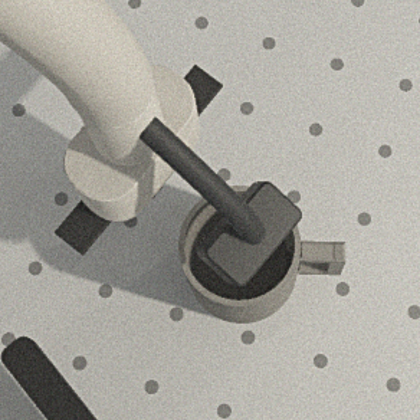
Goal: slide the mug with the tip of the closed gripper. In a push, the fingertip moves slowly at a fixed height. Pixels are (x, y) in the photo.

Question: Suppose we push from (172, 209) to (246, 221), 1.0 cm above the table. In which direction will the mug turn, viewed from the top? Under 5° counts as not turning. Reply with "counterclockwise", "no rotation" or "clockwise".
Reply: clockwise
